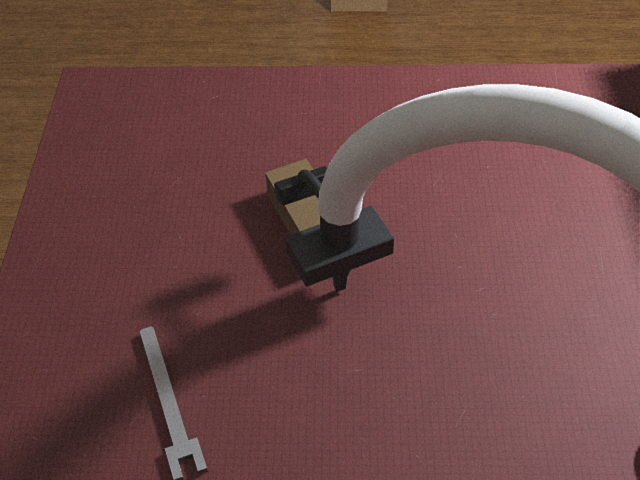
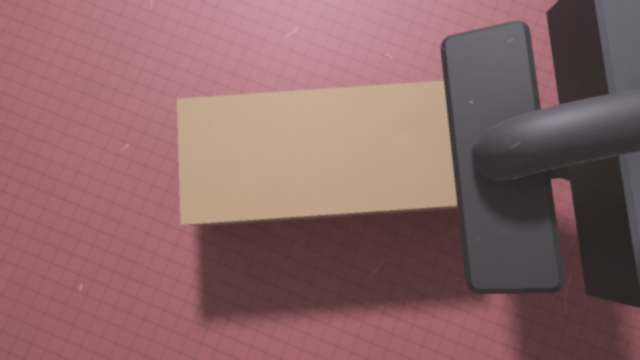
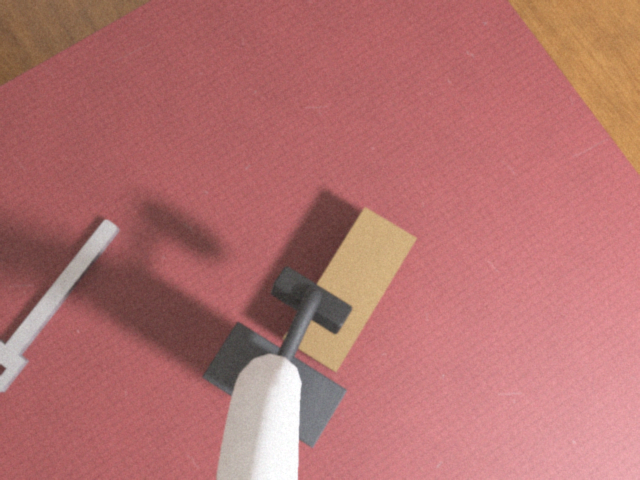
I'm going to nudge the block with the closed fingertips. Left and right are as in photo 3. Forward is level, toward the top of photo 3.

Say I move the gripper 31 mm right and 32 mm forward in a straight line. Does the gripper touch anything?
Yes
